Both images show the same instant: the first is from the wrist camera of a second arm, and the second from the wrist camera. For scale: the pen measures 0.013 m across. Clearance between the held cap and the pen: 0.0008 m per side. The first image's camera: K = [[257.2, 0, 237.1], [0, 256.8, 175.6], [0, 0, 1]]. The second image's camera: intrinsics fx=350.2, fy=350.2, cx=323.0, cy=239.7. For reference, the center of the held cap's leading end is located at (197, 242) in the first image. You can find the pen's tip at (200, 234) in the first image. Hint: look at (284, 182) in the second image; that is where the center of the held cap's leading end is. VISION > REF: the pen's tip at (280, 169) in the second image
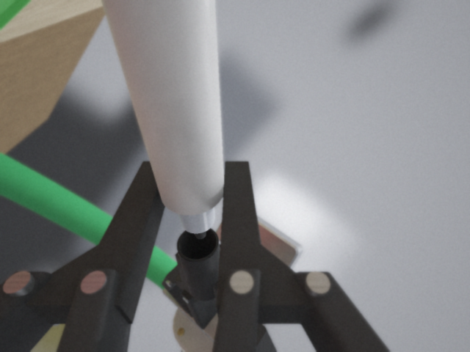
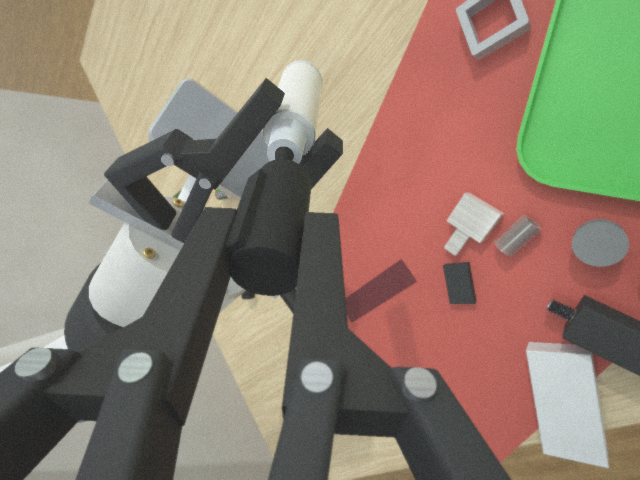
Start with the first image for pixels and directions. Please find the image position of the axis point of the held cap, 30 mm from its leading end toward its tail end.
(204, 277)
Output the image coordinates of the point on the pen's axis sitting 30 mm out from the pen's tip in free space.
(207, 272)
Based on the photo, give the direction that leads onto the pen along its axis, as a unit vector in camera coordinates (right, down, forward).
[0.00, -0.73, -0.68]
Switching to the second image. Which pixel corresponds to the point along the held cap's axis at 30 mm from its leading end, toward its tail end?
(269, 252)
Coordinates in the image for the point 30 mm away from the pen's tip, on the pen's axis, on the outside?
(265, 232)
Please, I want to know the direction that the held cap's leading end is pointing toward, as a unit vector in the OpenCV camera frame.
[0.04, -0.68, 0.73]
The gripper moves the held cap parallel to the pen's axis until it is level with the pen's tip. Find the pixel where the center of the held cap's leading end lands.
(287, 171)
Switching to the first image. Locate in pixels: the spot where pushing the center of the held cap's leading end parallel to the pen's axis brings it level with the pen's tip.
(196, 232)
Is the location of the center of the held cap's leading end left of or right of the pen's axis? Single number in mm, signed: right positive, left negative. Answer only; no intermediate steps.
-1.5
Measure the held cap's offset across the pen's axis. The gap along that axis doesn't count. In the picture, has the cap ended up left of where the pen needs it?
Yes
